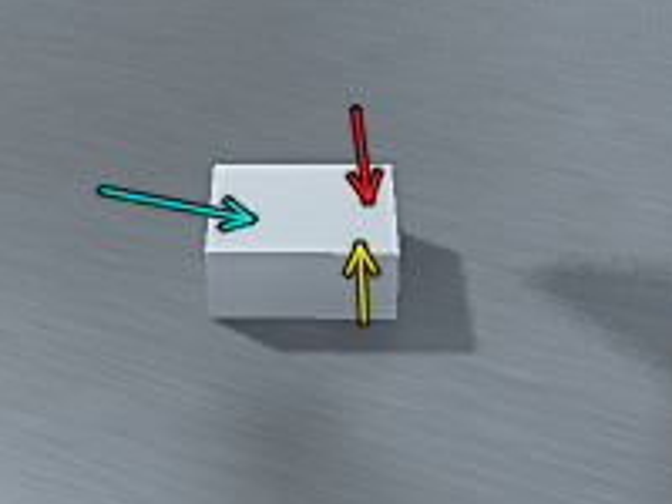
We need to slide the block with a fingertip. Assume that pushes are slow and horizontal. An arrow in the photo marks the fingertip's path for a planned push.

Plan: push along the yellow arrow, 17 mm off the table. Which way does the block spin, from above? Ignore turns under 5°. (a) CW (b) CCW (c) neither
b
